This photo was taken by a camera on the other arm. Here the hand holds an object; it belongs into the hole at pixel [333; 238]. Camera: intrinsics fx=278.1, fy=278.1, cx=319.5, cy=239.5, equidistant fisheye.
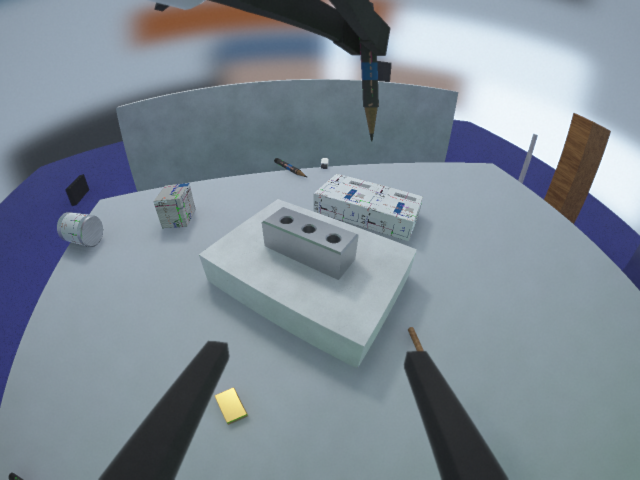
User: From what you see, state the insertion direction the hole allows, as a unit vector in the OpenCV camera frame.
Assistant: [-0.02, 0.79, 0.62]
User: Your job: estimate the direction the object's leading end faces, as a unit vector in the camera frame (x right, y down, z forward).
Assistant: [0.08, 0.83, 0.55]
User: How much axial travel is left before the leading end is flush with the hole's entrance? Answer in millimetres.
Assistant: 82.5 mm
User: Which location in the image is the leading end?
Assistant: x=371, y=141
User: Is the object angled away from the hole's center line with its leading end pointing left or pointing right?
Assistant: Right
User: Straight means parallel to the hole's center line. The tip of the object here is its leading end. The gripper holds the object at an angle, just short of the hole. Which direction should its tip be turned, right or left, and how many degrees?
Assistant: Left, 6 degrees
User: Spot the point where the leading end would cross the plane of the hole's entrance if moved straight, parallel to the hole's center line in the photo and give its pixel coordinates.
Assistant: x=360, y=232
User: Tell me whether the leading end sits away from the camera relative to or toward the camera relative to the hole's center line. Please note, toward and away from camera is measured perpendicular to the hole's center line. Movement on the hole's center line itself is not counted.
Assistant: Away
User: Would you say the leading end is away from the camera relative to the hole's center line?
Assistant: Yes
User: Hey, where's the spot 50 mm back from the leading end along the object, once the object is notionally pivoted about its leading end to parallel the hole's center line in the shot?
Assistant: x=377, y=73
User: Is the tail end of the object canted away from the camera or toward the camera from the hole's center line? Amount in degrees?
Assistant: Away, 4°
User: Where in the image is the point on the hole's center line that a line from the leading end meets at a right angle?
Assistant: x=339, y=143
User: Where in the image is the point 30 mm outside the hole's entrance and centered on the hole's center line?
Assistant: x=335, y=207
